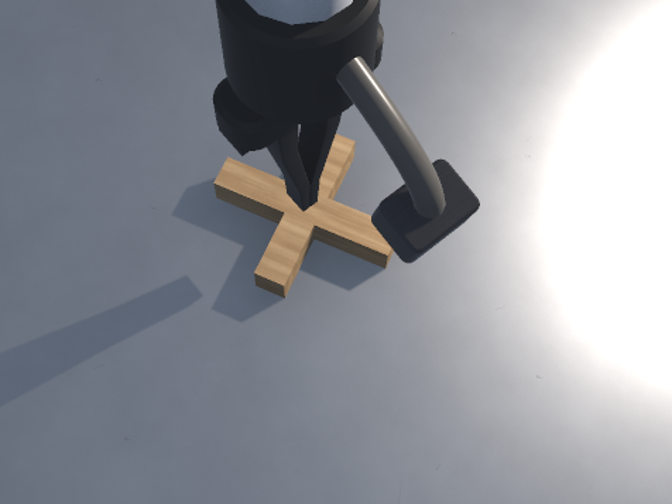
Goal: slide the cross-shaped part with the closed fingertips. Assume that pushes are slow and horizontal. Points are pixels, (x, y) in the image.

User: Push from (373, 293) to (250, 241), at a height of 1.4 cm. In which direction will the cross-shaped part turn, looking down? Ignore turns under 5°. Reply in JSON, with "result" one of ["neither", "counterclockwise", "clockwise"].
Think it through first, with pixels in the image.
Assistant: In the image, it goes mostly left.
The center of mass is at (306, 212).
The push's line passes below the center of mass.
Pushing left, below the center of mass, turns it clockwise.
Answer: {"result": "clockwise"}
